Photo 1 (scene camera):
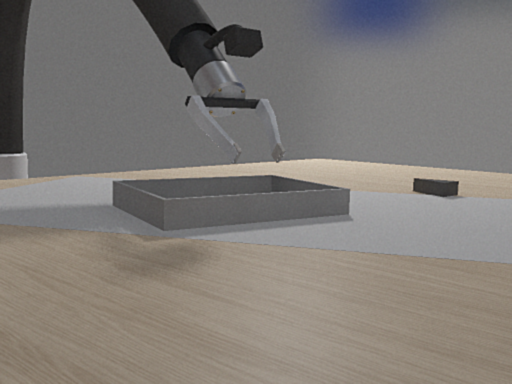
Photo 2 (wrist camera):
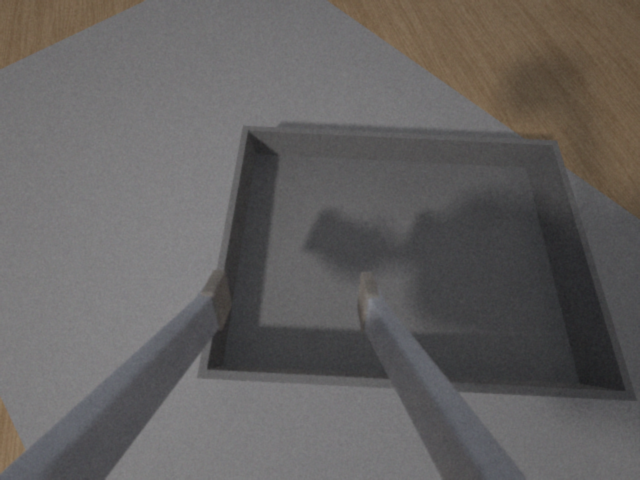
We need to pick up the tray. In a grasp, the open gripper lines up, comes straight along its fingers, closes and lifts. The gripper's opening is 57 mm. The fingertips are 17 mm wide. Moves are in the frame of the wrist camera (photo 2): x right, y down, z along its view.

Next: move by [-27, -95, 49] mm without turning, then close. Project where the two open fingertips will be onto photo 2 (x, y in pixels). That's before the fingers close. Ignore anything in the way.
[212, 120] and [304, 122]

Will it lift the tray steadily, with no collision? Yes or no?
No

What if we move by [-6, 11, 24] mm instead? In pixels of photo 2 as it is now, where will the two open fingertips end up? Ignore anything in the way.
[232, 301] and [340, 302]

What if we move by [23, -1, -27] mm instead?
[271, 301] and [438, 303]

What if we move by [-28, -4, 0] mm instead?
[164, 278] and [294, 280]
